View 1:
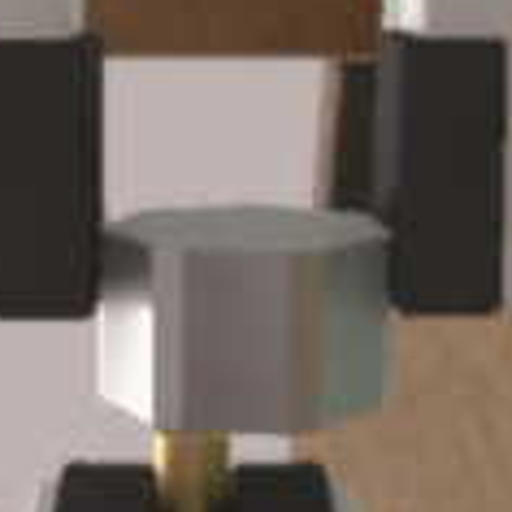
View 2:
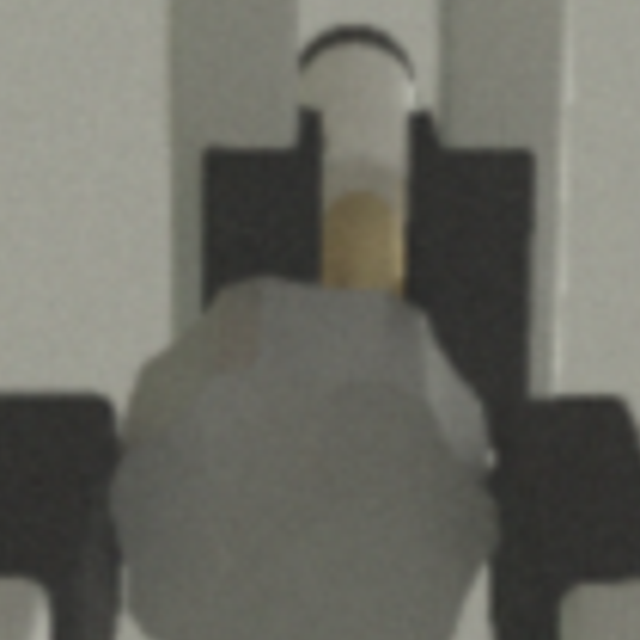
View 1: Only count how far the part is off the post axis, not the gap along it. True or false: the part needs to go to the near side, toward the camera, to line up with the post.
True
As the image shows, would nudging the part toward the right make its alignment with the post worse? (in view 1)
Yes
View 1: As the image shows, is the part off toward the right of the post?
Yes
